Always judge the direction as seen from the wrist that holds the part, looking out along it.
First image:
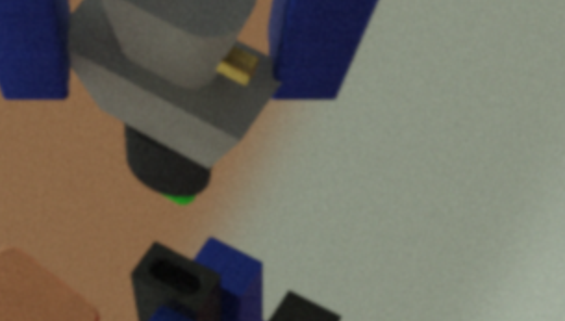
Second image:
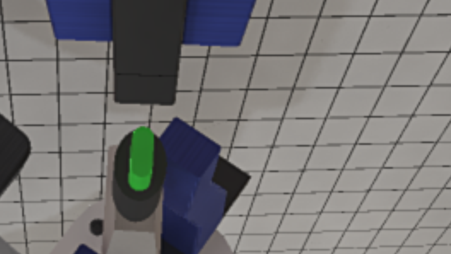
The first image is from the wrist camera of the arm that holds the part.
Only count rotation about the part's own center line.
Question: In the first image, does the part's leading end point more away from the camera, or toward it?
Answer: Away
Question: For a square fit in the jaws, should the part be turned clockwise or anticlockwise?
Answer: Anticlockwise
